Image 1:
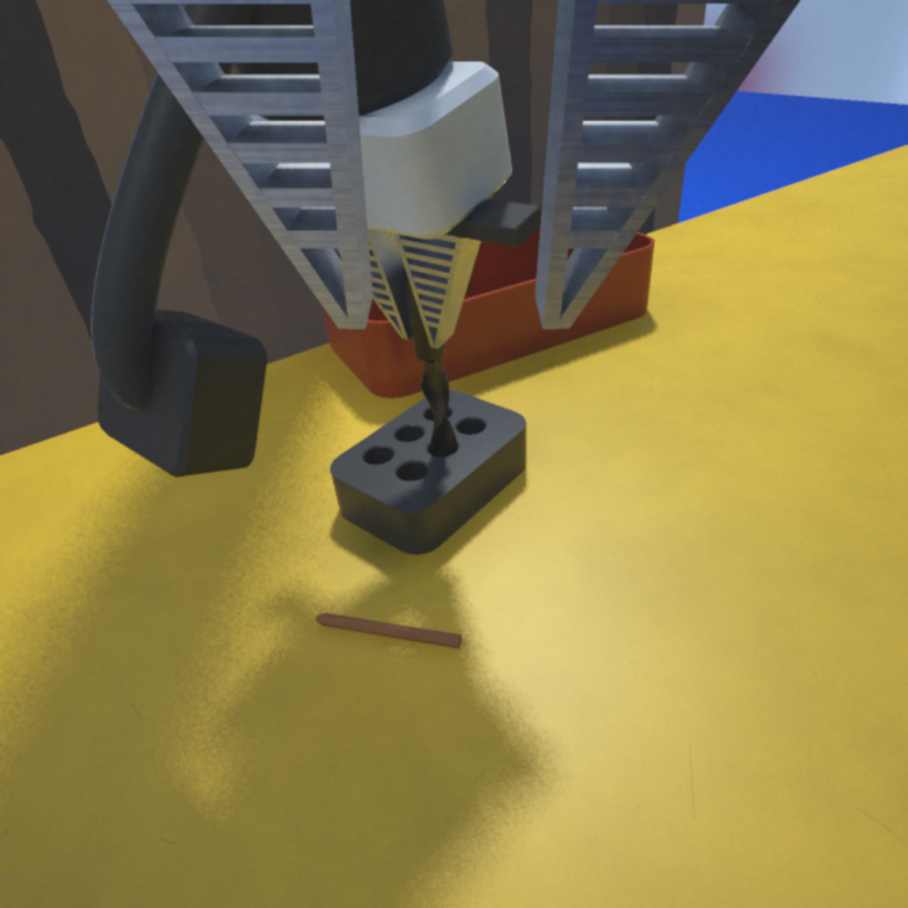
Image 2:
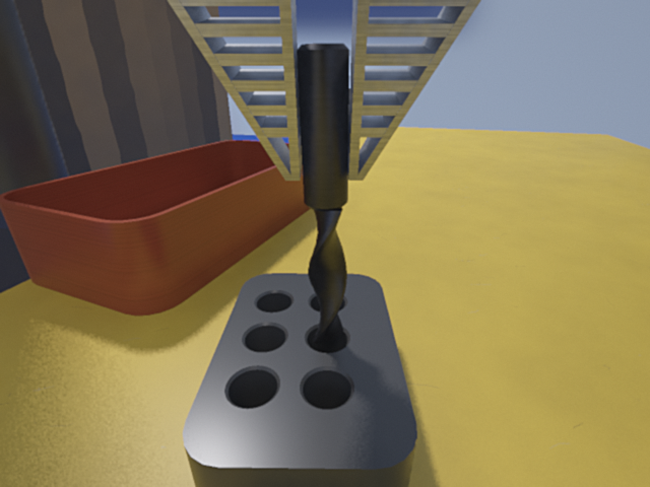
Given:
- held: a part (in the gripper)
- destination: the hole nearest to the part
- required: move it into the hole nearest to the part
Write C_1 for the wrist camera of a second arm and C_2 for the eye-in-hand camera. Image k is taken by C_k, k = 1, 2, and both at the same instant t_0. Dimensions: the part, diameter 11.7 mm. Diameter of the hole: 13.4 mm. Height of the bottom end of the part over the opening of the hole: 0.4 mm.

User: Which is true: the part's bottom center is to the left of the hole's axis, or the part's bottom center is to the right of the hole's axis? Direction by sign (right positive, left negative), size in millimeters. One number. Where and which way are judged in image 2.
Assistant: 0.4
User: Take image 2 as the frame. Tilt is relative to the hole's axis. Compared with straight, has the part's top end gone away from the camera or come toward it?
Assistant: Toward
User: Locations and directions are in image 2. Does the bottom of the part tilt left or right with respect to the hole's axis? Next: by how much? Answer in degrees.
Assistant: Right, 1°
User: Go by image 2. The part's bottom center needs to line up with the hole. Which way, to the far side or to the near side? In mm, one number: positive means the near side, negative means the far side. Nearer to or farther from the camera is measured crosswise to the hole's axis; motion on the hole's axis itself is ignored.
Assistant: 0.6
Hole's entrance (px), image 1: (442, 447)
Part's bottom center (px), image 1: (444, 445)
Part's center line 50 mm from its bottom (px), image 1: (428, 345)
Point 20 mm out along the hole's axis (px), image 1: (438, 408)
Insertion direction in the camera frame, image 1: [0.07, 0.80, 0.59]
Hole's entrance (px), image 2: (327, 337)
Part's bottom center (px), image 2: (328, 334)
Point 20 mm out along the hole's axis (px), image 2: (327, 284)
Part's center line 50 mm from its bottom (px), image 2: (325, 186)
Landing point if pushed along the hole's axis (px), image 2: (328, 335)
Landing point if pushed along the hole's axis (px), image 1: (444, 446)
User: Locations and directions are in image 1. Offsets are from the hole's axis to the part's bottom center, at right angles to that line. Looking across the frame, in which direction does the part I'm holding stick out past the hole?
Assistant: To the right.
